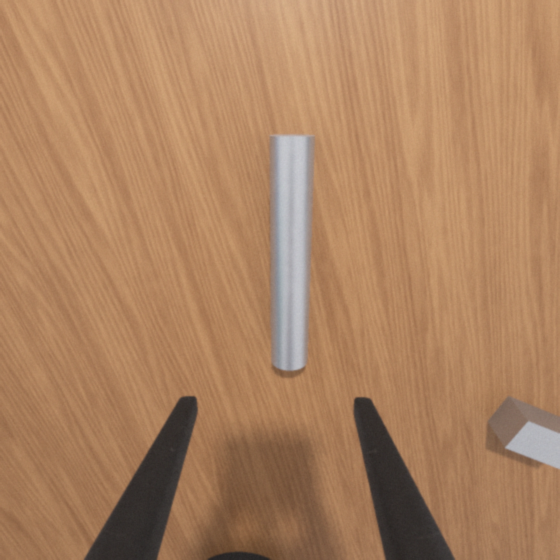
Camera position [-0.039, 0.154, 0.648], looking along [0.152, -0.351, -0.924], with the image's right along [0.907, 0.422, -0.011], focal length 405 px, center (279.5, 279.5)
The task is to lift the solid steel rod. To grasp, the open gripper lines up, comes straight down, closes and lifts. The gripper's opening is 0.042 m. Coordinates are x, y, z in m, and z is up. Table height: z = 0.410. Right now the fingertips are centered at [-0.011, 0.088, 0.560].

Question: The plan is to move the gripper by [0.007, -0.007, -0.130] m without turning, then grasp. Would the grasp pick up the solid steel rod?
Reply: No

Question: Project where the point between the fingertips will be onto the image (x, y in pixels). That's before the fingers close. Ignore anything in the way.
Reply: [286, 266]
